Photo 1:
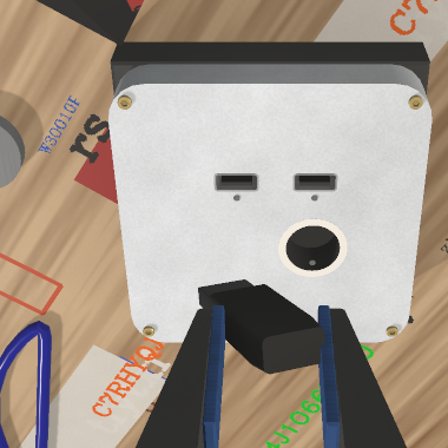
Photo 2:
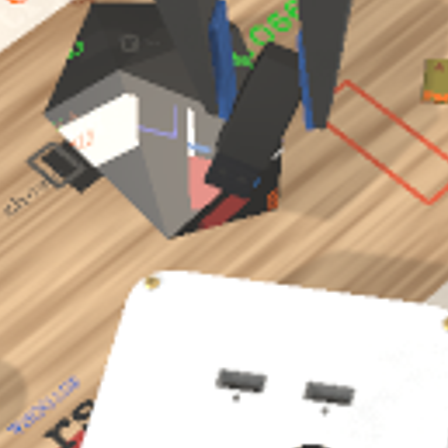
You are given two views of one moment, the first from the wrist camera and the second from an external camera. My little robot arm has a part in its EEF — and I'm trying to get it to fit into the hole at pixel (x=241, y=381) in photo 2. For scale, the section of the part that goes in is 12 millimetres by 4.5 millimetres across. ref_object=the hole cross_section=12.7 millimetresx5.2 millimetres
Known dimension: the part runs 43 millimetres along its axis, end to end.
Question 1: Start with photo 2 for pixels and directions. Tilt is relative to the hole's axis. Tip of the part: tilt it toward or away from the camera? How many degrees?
Away, 11°
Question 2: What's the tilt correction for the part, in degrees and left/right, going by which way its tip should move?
27° right
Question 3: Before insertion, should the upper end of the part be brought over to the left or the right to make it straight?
left
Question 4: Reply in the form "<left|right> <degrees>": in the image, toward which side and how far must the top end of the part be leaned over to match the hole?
left 27
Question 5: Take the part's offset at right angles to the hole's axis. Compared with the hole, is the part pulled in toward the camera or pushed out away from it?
Pushed out
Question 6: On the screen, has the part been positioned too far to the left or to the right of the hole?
It has been positioned too far to the right.
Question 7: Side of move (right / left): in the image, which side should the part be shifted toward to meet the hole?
Left
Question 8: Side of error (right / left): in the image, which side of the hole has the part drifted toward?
Right
